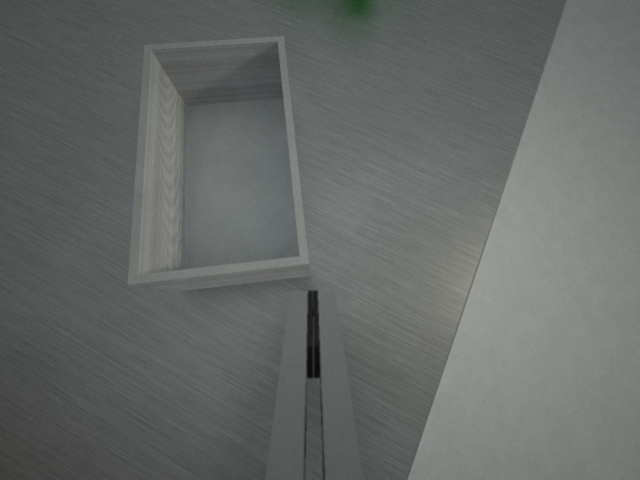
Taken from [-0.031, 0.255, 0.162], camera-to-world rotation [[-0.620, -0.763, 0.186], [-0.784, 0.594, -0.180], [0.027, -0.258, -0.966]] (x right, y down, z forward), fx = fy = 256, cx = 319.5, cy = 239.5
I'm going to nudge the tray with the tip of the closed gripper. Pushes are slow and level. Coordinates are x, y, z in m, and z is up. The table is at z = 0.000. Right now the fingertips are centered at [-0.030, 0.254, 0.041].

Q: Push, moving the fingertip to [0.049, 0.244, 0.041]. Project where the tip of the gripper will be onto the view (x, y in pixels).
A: [235, 170]

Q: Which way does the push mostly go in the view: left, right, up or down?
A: up

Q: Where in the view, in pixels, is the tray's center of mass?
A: [233, 170]

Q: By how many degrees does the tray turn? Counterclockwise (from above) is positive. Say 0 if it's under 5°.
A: 0

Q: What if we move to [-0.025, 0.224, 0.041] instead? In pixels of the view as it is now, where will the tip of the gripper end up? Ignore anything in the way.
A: [356, 257]

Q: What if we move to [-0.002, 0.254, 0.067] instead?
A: [268, 246]

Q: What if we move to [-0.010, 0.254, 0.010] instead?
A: [292, 278]
